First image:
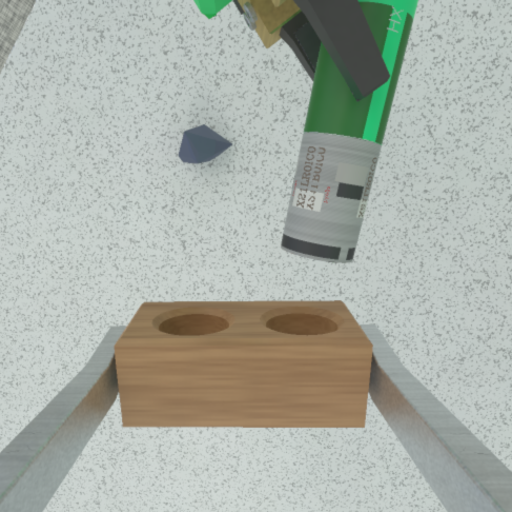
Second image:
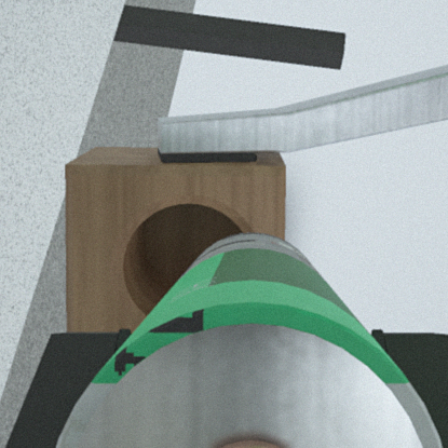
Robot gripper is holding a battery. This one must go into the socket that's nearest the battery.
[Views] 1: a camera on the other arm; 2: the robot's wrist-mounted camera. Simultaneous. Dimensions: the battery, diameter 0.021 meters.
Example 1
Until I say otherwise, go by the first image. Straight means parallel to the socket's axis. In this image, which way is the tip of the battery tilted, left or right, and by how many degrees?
Left, 10 degrees
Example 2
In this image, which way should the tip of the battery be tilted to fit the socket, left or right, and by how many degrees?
Right, 10 degrees
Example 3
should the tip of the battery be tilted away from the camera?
yes
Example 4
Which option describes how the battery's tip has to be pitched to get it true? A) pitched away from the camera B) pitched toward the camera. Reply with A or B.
A
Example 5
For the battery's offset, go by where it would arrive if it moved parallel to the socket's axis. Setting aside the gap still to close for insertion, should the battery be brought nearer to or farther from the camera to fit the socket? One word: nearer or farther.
farther
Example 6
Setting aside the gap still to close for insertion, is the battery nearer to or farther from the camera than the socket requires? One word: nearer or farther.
nearer
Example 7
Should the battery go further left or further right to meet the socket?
left
